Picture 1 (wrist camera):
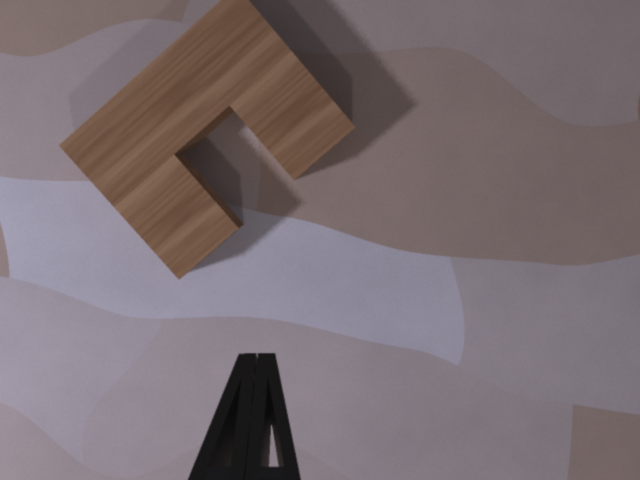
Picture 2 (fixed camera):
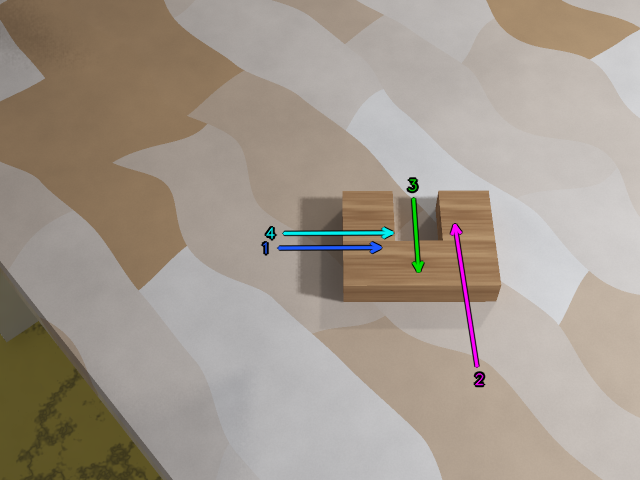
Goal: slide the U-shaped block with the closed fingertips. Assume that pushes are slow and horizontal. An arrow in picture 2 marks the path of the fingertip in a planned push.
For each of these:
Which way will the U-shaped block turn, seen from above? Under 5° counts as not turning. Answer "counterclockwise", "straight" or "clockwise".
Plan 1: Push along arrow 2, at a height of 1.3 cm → counterclockwise
